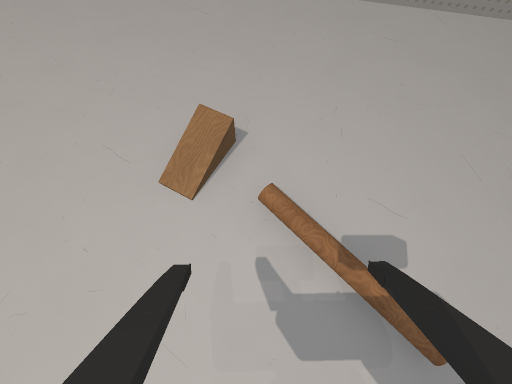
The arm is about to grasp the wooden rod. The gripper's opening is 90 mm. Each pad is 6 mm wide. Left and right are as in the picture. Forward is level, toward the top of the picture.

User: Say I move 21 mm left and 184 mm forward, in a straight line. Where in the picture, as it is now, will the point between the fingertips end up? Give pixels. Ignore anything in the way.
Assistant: (245, 43)

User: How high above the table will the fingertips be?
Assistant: 105 mm

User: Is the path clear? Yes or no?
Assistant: Yes

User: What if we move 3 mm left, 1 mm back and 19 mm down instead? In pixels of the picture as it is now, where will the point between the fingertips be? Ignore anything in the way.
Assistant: (271, 274)

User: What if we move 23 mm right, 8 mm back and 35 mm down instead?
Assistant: (312, 291)

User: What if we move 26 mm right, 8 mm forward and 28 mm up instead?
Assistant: (346, 235)

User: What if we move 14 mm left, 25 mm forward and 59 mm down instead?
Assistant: (253, 247)
